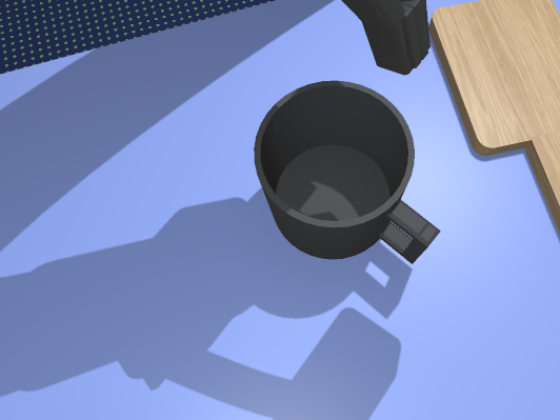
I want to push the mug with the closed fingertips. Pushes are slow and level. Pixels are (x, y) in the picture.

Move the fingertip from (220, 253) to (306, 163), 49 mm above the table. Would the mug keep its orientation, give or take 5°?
No
